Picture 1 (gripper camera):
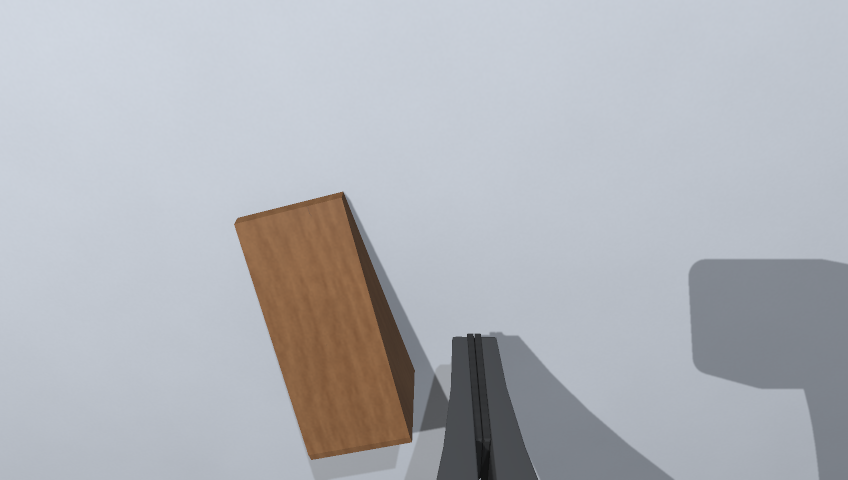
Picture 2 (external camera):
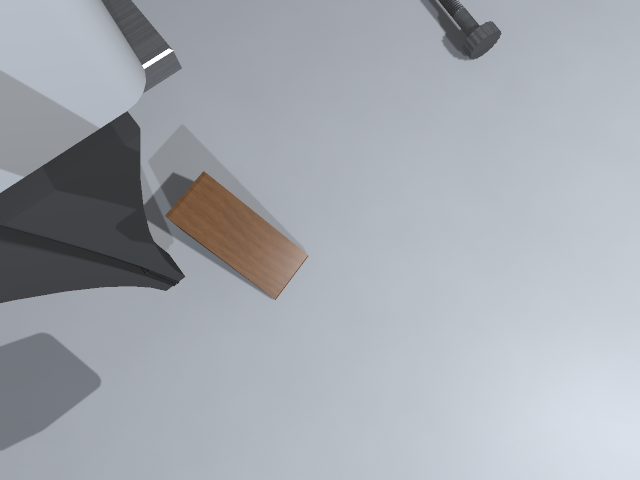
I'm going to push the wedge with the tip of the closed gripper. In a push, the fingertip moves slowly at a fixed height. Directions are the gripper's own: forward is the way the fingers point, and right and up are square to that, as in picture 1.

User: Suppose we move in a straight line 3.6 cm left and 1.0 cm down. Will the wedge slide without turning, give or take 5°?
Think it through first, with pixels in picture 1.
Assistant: The push goes from (472, 353) to (334, 381).
In picture 1, it goes mostly left.
The center of mass is at (339, 344). Projected to the push's height, it's at (337, 355).
The push's line passes below the center of mass.
Pushing left, below the center of mass, turns it clockwise.
Answer: No
